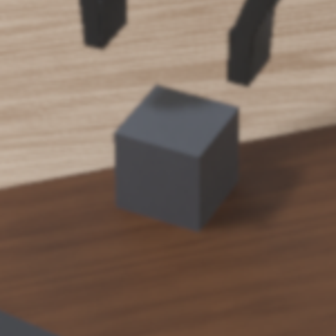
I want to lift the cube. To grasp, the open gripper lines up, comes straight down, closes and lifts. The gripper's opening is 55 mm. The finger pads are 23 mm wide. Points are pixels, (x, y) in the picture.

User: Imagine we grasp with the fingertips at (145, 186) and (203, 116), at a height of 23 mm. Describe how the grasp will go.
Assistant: It's held firmly, and lifts cleanly.
